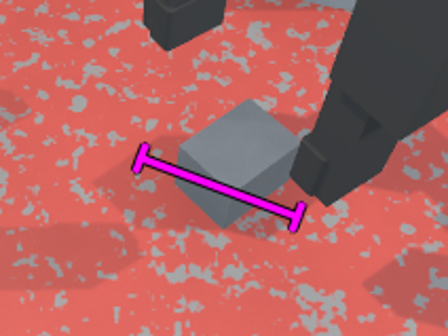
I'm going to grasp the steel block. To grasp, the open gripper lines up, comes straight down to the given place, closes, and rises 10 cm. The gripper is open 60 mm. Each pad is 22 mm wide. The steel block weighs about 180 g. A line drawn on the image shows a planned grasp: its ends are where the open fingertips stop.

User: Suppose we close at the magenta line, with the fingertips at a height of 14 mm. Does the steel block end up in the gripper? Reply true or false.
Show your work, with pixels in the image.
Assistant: Open fingertips: (140, 158) and (297, 216)
Way in: clear.
The fingers overlap it by 10 mm from their tips.
Width at the pads: 32 mm
Once gripped, the pads press on it about 10° from head-on.
Weight: about 180 g
Center of mass: (236, 163), 12 mm horizontally from the middle of where it's gripped
The pads can hold that.
Answer: true
